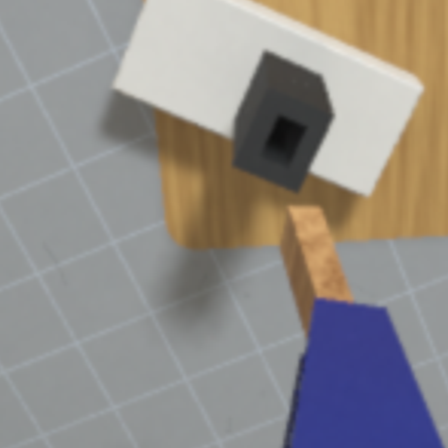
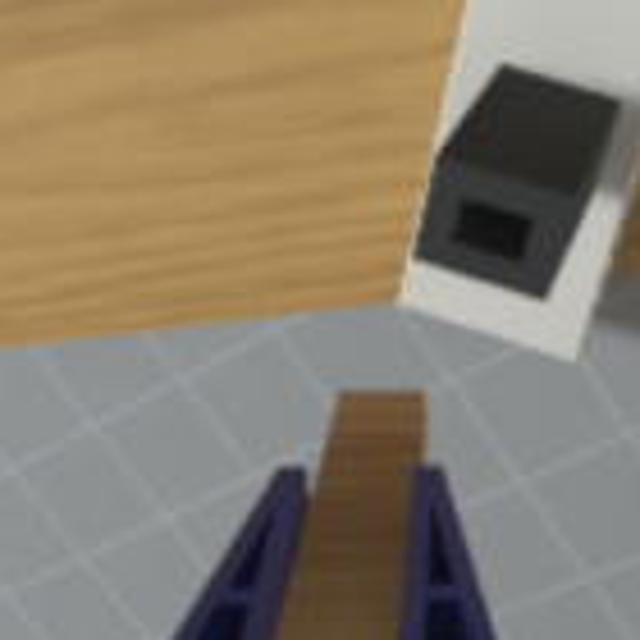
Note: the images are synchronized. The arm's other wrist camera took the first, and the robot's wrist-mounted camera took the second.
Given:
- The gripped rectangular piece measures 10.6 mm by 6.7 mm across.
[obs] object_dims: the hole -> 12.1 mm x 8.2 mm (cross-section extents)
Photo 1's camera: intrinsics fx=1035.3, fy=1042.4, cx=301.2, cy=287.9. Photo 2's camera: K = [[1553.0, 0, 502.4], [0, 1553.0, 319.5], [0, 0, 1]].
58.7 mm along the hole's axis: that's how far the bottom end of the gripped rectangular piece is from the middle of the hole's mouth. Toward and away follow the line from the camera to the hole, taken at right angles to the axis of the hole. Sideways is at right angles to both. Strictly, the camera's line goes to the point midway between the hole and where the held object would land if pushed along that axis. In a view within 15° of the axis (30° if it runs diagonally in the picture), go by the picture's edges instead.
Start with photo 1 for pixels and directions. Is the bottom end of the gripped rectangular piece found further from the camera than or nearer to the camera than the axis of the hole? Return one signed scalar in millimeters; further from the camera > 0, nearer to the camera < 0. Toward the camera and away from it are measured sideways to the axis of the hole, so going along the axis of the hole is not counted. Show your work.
Photo 1: tip at [299, 226], hole at [283, 141]
Photo 2: tip at [383, 415], hole at [491, 230]
Let g be the gap along the axis, d the offset away from photo 1's camera, and s the offset to the right in photo 1
s ≈ 1.1 mm
In photo 1 it looks 17.5 mm out along the axis: 0.29 g + 0.96 d - 0.01 s = 17.5
In photo 2 it looks 26.4 mm out along the axis: 0.47 g - 0.62 d - 0.63 s = 26.4
Solving: g = 58.4 mm, d = 0.6 mm
Answer: 0.6
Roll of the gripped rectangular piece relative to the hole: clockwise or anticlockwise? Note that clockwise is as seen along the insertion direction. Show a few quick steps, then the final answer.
Across its tip, its midline runs from [285, 226] to [312, 227]
Matched to the hole, that would run from [286, 223] to [311, 230]
So it's rolled about 16° anticlockwise
Answer: Anticlockwise
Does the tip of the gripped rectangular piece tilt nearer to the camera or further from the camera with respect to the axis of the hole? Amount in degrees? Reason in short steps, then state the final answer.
Tip at [299, 226]
20 mm back along its center line: [319, 289]
If it were straight, that would be at [304, 265]
The difference has a component of 27.4 px further from the camera
At about 4.84 px/mm, that's 27.4 / 4.84 = 5.7 mm
Its back end leans asin(5.7 / 20) = 17° that way, so its tip points nearer to the camera
Answer: 17° nearer
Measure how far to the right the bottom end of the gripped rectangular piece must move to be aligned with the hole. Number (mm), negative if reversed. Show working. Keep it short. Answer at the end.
Tip at [299, 226], hole at [283, 141]
Gap along the axis ≈ 58.7 mm
Pushed straight in, it lands at [287, 143]
Its miss has a component of 4.2 px to the right
Scale that way ≈ 3.89 px/mm
Offset = 4.2 / 3.89 = 1.1 mm
Answer: -1.1
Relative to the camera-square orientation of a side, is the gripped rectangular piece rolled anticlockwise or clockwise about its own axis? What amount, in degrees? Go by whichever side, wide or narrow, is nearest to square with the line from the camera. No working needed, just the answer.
25° clockwise
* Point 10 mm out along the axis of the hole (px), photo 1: [284, 153]
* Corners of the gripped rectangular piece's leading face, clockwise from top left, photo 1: [290, 206], [317, 208], [307, 246], [281, 245]
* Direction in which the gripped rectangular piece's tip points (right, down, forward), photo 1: [-0.19, -0.64, 0.75]
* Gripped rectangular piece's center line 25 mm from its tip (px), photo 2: [369, 496]
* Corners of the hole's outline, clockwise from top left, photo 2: [460, 195], [534, 219], [521, 264], [449, 240]
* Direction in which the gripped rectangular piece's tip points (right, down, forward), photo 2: [-0.01, -0.29, 0.96]
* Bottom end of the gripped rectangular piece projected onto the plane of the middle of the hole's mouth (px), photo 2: [493, 223]
